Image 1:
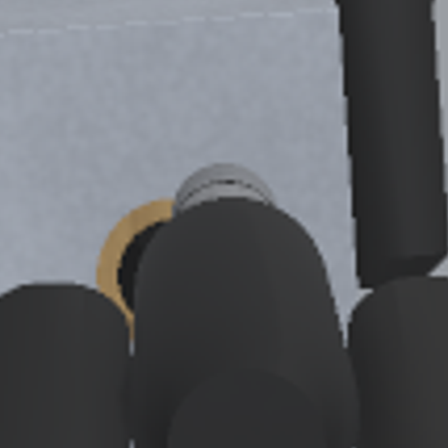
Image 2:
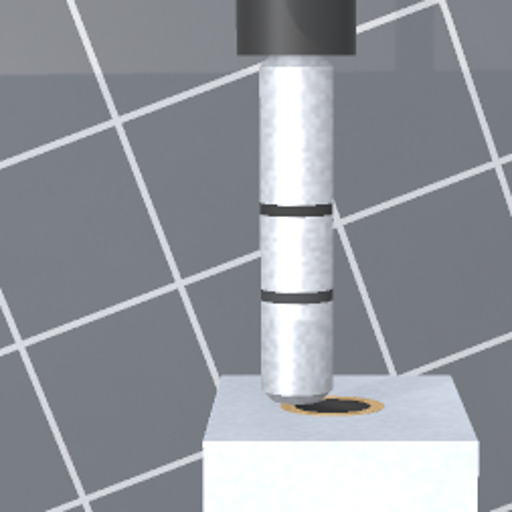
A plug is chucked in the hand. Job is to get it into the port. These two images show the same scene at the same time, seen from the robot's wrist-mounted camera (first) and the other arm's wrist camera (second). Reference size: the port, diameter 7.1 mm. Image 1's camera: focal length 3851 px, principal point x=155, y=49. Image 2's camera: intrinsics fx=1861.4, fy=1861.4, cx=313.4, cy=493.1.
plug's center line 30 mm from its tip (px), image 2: x=296, y=55
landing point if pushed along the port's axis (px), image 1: x=224, y=210
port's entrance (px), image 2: x=332, y=406
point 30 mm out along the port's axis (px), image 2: x=333, y=70
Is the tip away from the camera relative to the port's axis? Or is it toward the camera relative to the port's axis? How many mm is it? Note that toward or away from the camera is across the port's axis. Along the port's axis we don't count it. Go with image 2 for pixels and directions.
toward, 3.8 mm
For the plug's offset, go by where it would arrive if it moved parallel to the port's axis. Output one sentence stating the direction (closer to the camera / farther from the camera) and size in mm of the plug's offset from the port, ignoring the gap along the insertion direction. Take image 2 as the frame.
The plug is 3.8 mm closer to the camera.
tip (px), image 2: x=296, y=399
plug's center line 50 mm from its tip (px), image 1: x=238, y=360
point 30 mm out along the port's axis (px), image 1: x=176, y=364
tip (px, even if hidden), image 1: x=224, y=213
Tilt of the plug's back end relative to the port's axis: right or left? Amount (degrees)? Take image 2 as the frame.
0.0 degrees
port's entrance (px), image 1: x=175, y=276
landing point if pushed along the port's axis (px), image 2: x=296, y=414
